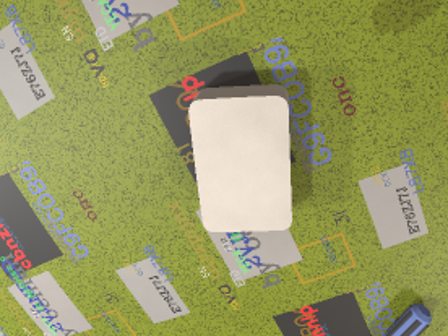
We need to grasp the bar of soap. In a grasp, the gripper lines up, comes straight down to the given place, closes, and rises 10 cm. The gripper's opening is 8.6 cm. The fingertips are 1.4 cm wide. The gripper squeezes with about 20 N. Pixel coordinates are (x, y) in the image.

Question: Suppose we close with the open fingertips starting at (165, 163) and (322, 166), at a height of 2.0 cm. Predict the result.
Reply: It's held firmly, and lifts cleanly.
